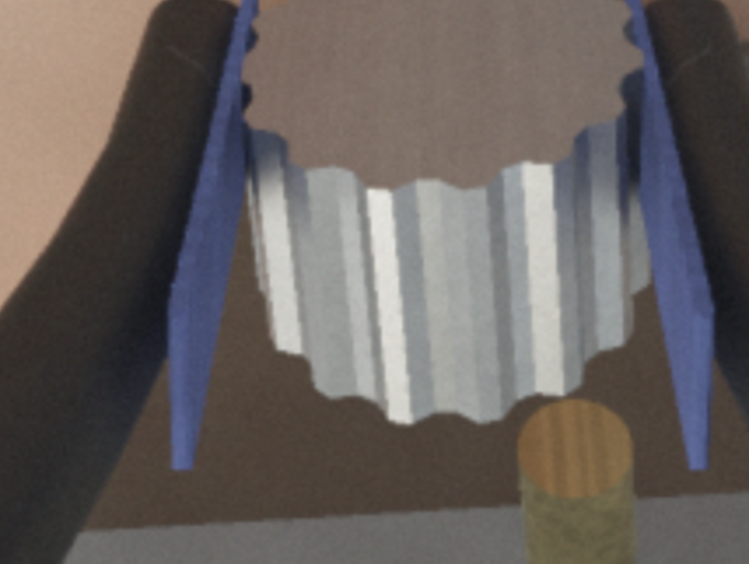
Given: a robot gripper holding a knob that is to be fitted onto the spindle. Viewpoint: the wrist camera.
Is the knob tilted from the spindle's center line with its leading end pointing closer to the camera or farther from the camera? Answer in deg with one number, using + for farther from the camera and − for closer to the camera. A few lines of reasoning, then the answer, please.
If it were straight, the knob would be seen about 47° from end-on
It's seen about 48° from end-on
Its tail end leans 48 - 47 = 1° farther from the camera, so its leading end points closer to the camera
=> -1

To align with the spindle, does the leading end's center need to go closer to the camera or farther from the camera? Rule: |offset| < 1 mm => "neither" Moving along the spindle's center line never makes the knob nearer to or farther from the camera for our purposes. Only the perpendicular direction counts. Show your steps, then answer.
Leading end at (454, 263), spindle at (574, 447)
Gap along the axis ≈ 21.6 mm
Pushed straight on, it lands at (474, 492)
Its miss has a component of 37.8 px closer to the camera
Scale that way ≈ 11.48 px/mm
Offset = 37.8 / 11.48 = 3.3 mm
=> Farther

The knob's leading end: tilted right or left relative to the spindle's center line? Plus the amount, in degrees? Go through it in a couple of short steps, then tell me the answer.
Leading end at (454, 263)
10 mm back along its center line: (445, 146)
If it were straight, that would be at (444, 148)
The difference has a component of 1.3 px right
At about 14.49 px/mm, that's 1.3 / 14.49 = 0.1 mm
Its tail end leans asin(0.1 / 10) = 1° that way, so its leading end points left
=> 1° left

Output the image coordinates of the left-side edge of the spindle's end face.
(517, 451)

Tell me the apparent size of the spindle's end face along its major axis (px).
115

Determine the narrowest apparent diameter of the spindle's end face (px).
98

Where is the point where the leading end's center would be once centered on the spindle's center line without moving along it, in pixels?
(560, 221)
